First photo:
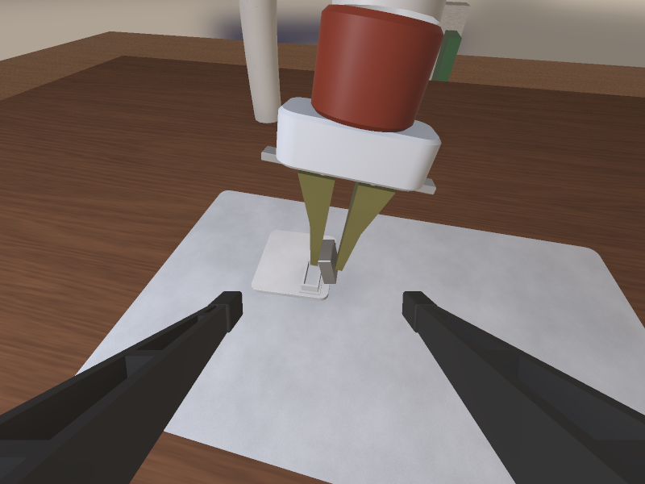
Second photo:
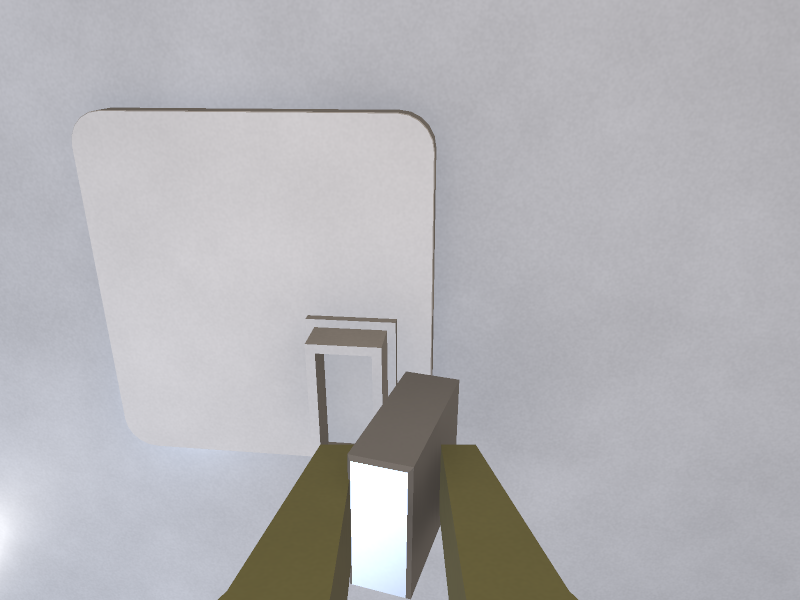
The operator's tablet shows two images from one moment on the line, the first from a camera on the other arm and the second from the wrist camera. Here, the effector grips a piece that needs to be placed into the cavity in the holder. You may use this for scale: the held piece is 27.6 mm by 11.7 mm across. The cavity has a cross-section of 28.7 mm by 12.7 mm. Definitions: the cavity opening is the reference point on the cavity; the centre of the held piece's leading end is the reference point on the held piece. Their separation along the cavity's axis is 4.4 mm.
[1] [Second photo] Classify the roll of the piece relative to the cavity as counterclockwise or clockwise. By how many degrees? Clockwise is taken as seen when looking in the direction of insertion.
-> Clockwise, 0.4 deg

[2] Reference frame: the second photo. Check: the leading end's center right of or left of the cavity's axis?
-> Right

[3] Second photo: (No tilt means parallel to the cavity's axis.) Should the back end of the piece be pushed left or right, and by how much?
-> Right, 11.4°

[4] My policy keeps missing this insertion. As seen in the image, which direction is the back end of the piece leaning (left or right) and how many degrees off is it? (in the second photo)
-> Left, 11.4 degrees

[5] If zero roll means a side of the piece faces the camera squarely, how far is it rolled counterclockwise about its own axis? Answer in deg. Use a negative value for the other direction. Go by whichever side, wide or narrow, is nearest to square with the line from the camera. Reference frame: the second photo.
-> 22.0
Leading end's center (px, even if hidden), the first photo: (331, 273)
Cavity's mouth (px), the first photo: (312, 272)
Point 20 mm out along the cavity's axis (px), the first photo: (312, 260)
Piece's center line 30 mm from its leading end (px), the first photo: (327, 252)
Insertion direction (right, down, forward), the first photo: [-0.01, 0.67, 0.74]
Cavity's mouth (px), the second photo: (345, 410)
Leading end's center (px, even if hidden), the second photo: (431, 430)
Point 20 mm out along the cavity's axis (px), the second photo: (325, 464)
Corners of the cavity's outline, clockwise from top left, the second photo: (314, 353), (371, 356), (374, 464), (321, 461)
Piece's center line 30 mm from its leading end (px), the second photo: (386, 515)
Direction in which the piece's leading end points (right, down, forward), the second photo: [0.31, -0.33, 0.89]
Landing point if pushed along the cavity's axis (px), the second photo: (432, 419)
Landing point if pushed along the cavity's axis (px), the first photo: (331, 275)
